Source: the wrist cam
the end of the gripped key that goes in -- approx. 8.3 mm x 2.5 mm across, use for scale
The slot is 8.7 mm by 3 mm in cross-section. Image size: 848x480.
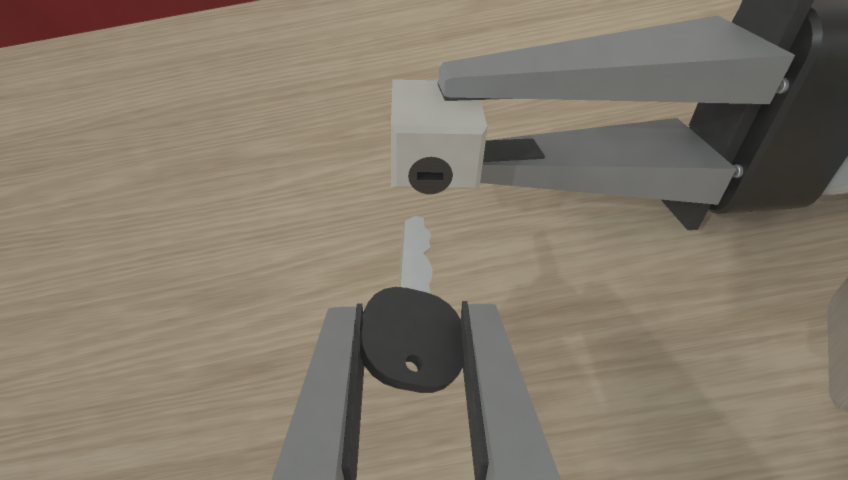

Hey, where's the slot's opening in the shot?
(430, 176)
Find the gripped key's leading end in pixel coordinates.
(418, 219)
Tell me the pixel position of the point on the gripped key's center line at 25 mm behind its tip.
(415, 290)
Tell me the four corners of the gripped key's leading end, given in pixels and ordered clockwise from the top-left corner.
(415, 215), (423, 217), (420, 223), (412, 221)
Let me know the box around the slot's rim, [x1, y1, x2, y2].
[416, 171, 444, 180]
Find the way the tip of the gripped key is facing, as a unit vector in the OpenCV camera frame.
[0.02, -0.74, 0.67]
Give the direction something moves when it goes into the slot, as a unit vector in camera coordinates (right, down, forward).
[-0.03, -0.65, 0.76]
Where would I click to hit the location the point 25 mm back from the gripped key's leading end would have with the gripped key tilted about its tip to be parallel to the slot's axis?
(420, 282)
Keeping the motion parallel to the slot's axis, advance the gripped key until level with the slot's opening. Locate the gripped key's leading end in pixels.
(416, 176)
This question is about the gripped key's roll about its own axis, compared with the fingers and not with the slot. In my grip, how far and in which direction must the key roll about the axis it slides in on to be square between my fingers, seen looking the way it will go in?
19° counterclockwise
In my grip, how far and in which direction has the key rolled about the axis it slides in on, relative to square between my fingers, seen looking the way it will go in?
19° clockwise
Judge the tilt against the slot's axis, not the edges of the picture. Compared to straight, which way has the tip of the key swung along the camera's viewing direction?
Toward the camera
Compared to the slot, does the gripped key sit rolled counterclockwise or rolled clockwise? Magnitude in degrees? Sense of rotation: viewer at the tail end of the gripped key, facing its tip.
18° clockwise
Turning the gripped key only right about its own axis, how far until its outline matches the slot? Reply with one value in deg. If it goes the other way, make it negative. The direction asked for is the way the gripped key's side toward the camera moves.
-18
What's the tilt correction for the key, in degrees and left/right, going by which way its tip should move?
4° left
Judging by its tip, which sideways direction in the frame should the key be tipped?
Left
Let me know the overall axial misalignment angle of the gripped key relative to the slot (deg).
8
